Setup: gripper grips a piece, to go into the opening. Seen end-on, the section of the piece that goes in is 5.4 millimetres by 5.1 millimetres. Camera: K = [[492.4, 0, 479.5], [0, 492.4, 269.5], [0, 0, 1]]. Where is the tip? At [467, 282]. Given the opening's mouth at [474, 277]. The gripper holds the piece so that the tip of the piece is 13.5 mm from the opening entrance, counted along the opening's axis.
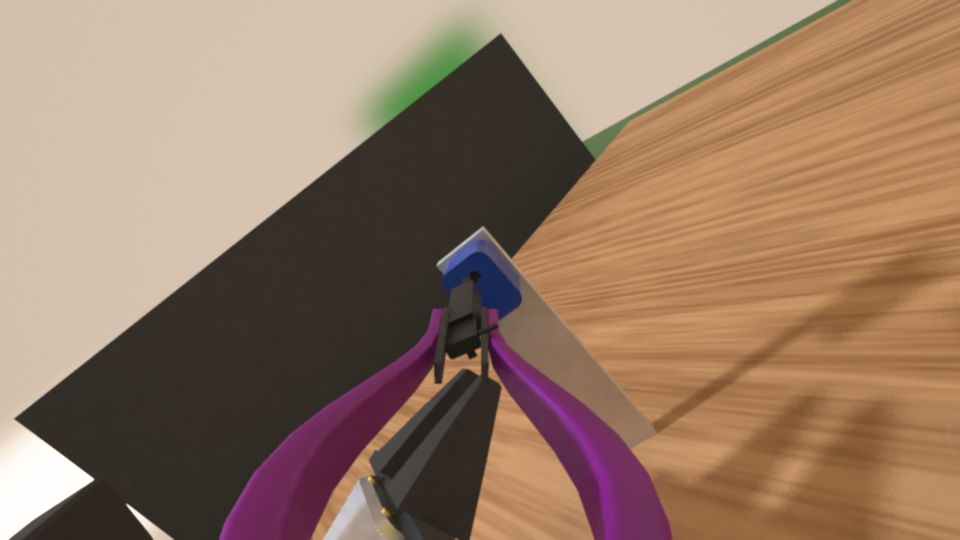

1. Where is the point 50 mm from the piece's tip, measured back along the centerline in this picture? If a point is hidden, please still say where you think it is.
[463, 335]
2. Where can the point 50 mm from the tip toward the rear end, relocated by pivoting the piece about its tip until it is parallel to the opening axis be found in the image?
[455, 342]
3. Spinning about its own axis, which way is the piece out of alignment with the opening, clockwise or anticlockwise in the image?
It's out clockwise.
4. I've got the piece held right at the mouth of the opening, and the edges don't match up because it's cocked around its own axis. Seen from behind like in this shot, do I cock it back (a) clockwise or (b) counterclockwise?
b
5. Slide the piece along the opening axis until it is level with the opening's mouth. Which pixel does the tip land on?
[469, 270]
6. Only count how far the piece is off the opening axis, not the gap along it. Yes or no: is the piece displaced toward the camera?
Yes
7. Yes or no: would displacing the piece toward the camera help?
No
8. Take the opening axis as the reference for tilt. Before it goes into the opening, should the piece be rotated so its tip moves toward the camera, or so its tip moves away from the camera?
It should be rotated so its tip moves toward the camera.
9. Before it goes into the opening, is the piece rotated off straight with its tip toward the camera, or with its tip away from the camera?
It's rotated with its tip away from the camera.
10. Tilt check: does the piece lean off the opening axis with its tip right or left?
Left
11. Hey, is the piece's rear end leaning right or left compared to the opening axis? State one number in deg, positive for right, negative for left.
3
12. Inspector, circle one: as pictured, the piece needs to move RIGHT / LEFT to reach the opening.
Right
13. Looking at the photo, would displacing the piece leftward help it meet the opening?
No
